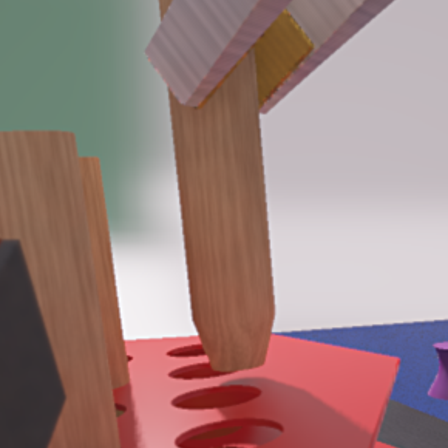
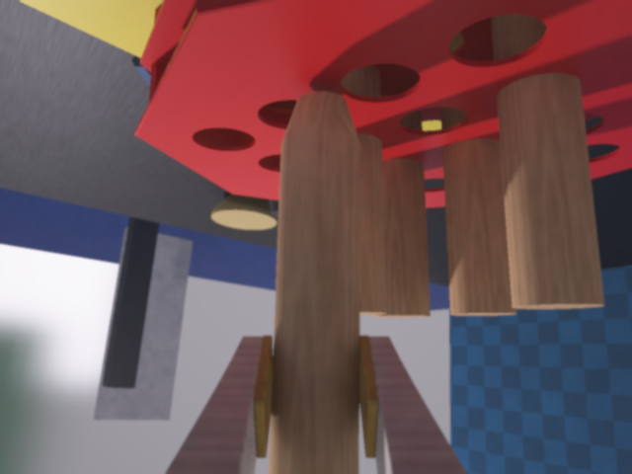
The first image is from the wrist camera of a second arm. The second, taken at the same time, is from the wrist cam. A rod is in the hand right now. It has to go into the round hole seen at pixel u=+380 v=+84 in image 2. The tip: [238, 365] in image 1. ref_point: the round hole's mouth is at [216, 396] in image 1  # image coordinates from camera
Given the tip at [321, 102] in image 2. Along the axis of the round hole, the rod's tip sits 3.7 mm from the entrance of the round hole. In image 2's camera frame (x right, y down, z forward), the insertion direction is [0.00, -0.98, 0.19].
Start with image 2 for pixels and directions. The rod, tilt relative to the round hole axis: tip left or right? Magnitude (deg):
right, 1°

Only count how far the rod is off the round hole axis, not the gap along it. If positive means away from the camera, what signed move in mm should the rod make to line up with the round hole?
-2.1 mm

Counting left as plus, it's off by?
15.7 mm

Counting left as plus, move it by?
-15.7 mm

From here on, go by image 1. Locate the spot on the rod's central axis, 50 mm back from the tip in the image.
[219, 163]

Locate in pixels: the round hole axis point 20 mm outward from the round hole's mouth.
[206, 312]

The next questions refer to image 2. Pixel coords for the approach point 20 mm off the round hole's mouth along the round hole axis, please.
[382, 156]

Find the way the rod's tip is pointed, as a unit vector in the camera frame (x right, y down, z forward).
[0.02, -0.98, 0.20]

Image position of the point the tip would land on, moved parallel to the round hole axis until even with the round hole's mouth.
[321, 90]

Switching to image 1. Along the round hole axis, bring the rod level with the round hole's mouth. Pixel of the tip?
[240, 379]

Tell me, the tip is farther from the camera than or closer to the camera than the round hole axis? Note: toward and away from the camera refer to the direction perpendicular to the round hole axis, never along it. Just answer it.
farther

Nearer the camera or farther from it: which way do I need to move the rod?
Nearer the camera.

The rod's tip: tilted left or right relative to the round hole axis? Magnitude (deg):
left, 1°
